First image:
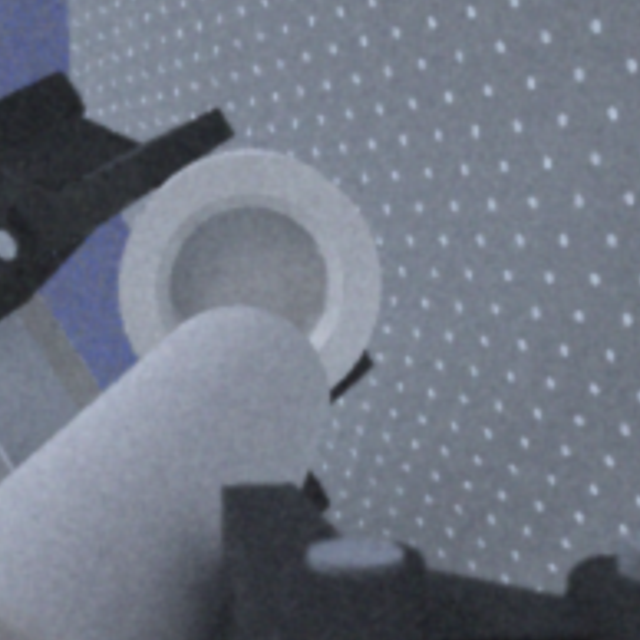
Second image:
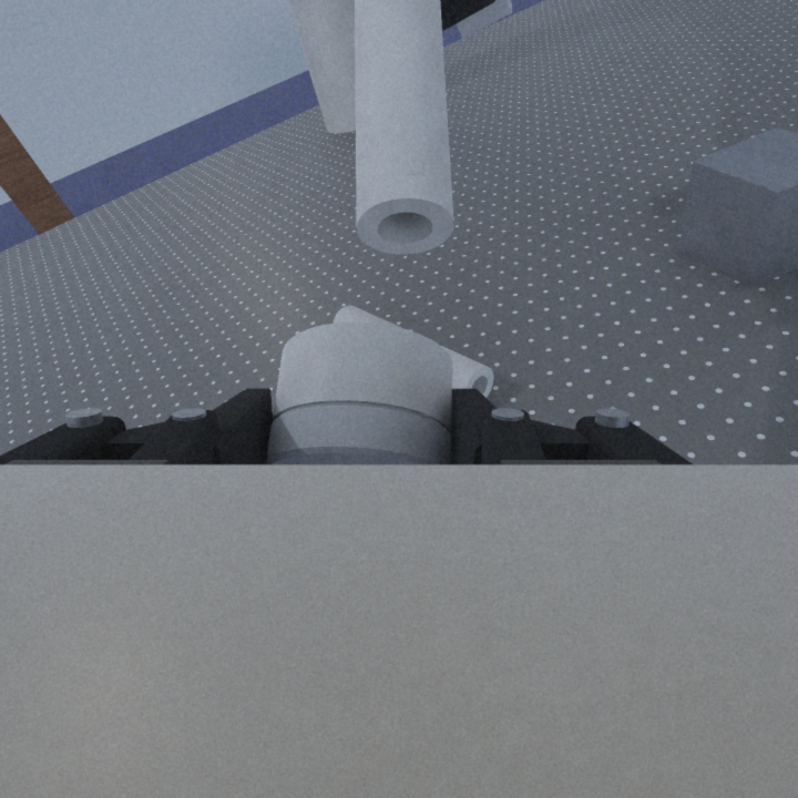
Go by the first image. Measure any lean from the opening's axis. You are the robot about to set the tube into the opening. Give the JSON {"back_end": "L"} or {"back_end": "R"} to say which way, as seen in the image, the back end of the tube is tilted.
{"back_end": "L"}

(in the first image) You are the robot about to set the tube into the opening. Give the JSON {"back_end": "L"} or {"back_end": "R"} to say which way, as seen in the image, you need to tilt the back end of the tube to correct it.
{"back_end": "R"}

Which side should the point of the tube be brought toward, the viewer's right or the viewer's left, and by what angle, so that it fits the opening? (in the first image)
The viewer's left, 9°

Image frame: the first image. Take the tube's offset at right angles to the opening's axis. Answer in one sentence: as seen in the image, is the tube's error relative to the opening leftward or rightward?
Its error is leftward.

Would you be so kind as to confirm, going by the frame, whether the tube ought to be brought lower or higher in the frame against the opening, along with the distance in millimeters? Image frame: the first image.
Higher, 8.7 mm
